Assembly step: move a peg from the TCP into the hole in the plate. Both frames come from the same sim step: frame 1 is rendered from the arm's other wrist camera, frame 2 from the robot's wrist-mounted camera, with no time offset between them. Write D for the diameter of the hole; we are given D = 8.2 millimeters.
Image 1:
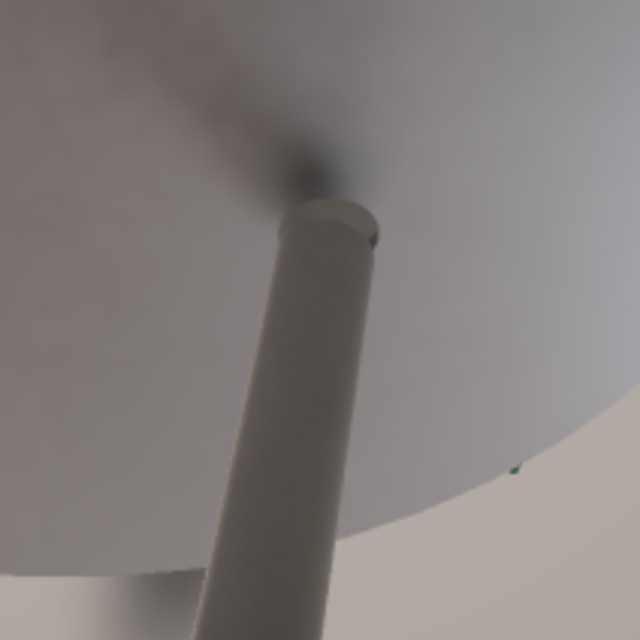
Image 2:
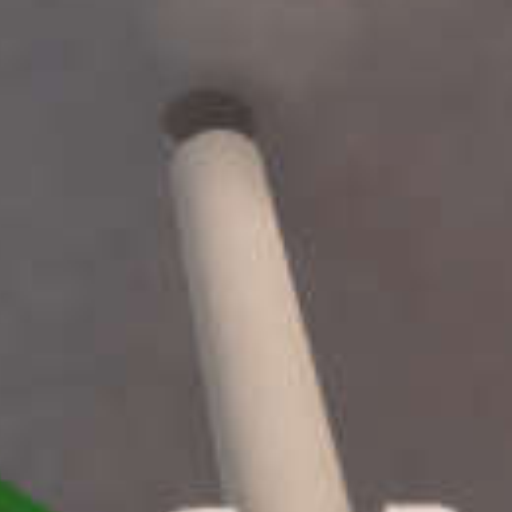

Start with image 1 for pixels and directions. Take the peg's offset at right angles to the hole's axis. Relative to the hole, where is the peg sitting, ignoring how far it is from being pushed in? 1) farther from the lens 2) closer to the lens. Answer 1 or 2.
2

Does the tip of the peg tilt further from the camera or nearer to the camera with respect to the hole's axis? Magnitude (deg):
further, 3.4 degrees

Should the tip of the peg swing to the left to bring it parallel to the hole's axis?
yes

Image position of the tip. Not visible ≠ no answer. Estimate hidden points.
[326, 250]

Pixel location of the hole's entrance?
[328, 235]

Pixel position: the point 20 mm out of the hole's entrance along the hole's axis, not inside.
[343, 440]

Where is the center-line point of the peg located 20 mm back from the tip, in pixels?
[290, 452]

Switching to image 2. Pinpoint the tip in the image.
[215, 161]

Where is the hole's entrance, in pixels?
[209, 127]

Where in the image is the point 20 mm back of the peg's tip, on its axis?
[251, 334]

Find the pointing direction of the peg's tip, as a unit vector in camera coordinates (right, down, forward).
[-0.19, -0.50, 0.84]

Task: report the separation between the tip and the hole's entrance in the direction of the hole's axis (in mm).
3.0 mm

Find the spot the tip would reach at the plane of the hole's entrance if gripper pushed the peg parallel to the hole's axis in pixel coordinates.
[216, 139]

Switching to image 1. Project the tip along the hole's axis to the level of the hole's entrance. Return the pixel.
[324, 222]

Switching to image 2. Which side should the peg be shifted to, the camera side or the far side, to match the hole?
The camera side, 1.3 mm.

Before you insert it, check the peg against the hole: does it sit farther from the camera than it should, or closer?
Farther
